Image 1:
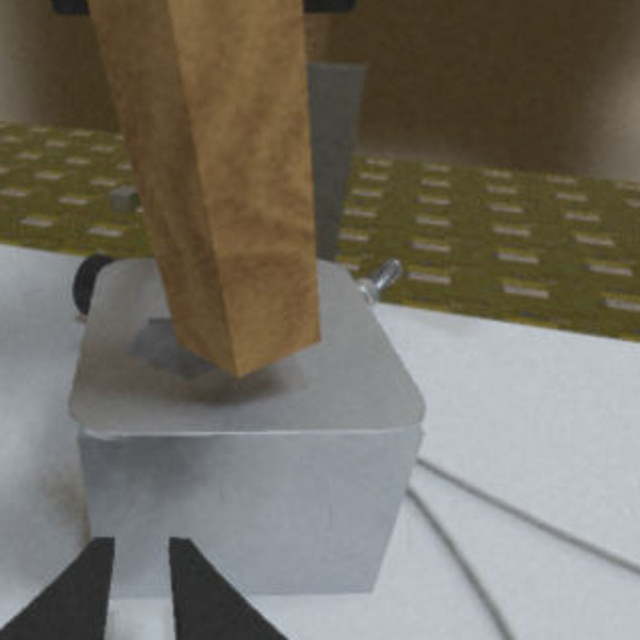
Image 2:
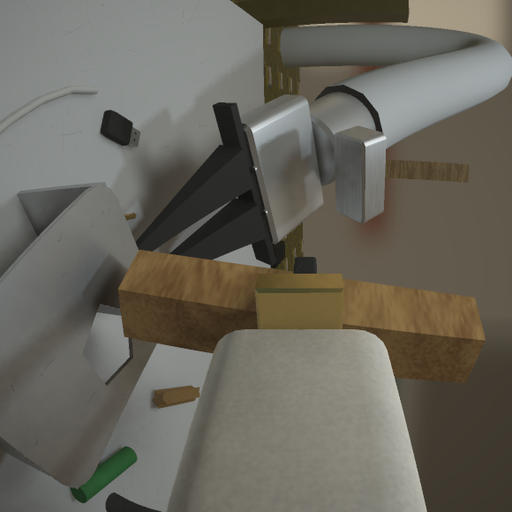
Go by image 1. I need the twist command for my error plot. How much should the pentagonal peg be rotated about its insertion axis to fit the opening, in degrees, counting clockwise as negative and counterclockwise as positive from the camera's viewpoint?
15°

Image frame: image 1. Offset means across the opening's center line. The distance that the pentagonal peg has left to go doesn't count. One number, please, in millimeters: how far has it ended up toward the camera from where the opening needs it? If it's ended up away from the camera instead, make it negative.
+14.4 mm

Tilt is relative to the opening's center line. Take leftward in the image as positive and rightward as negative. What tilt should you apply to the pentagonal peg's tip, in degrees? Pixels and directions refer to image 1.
12°

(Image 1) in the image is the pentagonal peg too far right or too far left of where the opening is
too far right

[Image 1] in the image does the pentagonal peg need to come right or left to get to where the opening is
left

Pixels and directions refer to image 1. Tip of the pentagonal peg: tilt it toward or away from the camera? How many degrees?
Toward, 7°

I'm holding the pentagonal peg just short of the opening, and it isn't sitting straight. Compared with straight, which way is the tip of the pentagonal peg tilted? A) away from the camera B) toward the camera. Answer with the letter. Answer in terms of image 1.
A
